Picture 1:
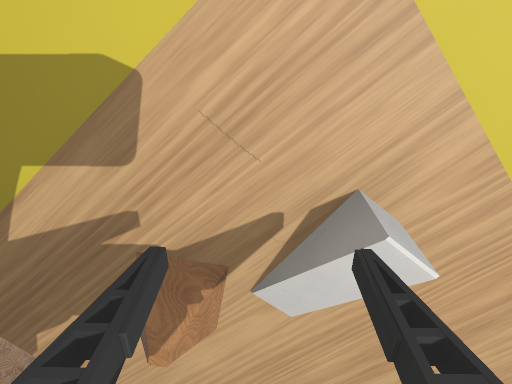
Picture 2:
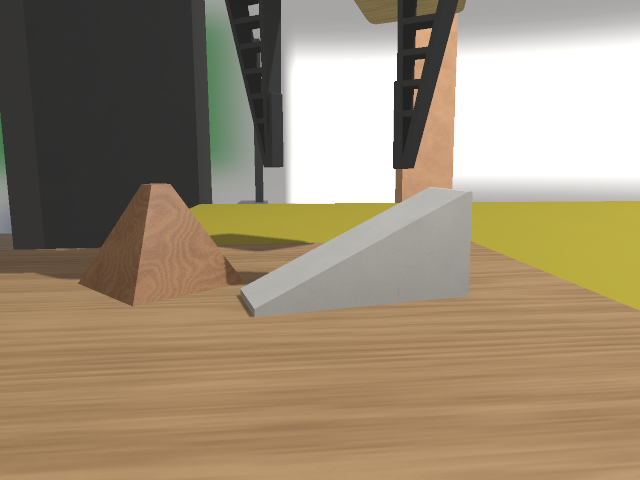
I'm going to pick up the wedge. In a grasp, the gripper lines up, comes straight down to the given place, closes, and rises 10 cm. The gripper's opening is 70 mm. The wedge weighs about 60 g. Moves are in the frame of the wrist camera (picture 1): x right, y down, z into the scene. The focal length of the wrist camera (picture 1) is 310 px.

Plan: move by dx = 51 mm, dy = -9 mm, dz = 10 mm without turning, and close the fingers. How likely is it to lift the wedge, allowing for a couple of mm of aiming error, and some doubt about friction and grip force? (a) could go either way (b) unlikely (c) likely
b
